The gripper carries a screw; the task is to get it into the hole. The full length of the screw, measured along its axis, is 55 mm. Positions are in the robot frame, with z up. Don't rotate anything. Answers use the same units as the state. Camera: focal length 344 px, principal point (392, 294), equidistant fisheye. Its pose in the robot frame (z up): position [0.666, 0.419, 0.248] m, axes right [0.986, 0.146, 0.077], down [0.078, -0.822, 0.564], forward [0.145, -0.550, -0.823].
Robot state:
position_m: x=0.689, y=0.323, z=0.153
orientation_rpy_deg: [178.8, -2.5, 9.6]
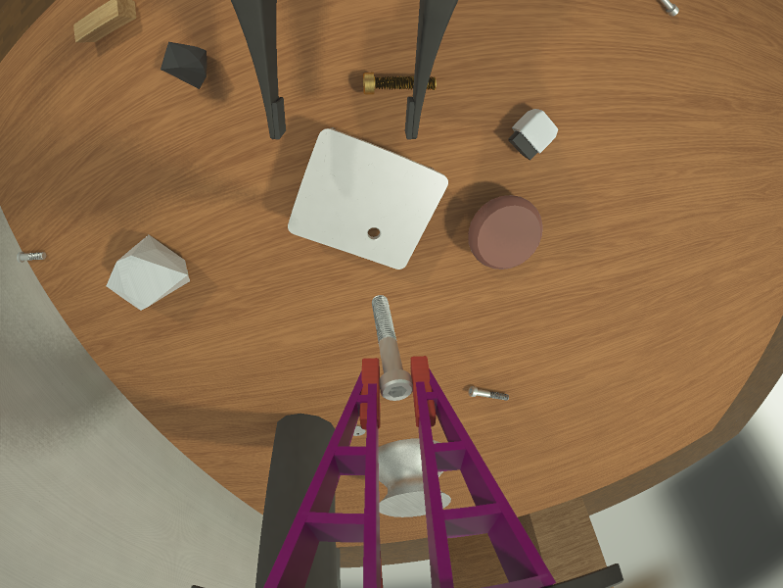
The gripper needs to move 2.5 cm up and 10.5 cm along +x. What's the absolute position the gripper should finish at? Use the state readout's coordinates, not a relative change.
x=0.794, y=0.323, z=0.178
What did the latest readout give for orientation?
[178.8, -2.5, 9.6]
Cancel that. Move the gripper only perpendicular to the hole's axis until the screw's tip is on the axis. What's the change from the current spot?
x=-0.001, y=0.000, z=0.000
